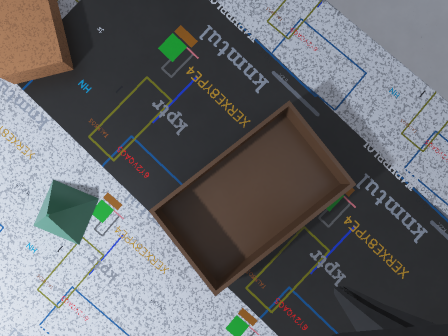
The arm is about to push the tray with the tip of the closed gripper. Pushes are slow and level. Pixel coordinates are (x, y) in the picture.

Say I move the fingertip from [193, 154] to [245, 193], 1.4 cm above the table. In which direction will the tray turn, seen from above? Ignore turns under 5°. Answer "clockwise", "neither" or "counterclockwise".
neither

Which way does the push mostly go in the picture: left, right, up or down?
right
